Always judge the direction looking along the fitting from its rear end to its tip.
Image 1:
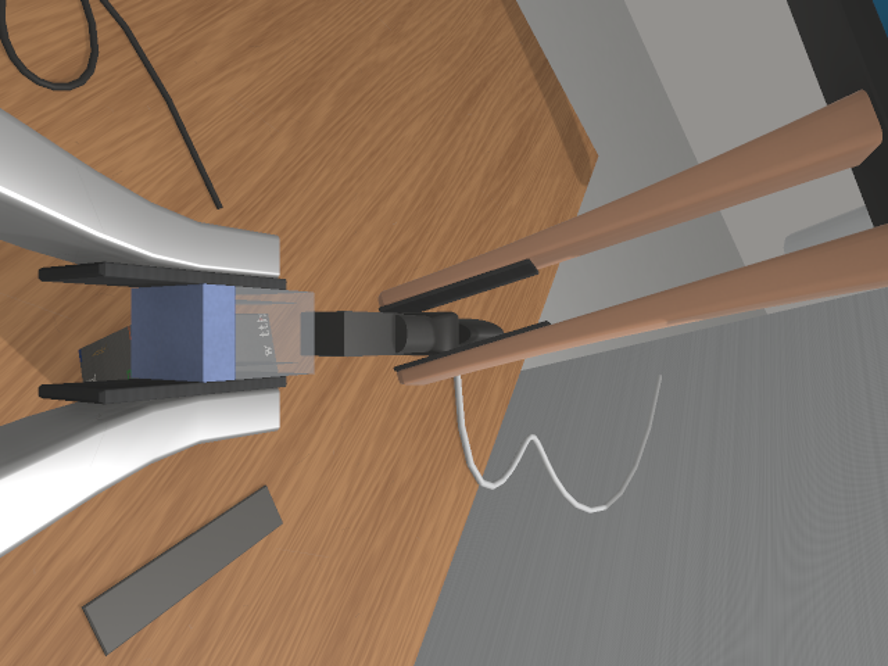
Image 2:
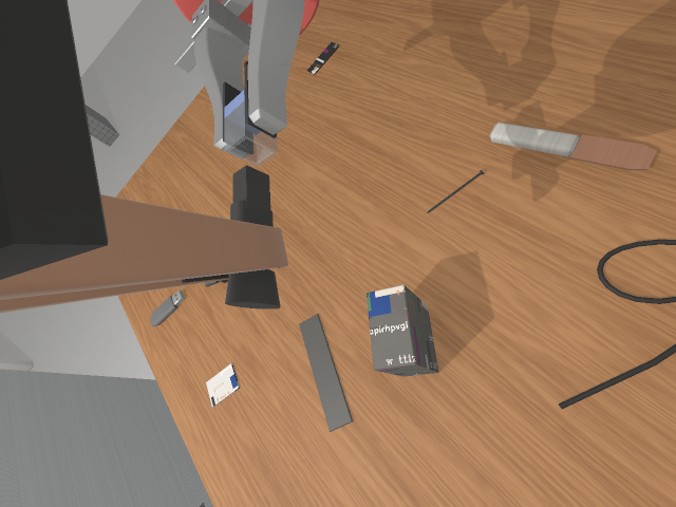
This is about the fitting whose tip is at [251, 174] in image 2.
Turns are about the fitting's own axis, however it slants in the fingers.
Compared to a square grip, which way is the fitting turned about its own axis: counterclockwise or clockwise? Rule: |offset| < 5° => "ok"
counterclockwise

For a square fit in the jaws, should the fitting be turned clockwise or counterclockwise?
clockwise

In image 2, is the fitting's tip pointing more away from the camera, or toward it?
away
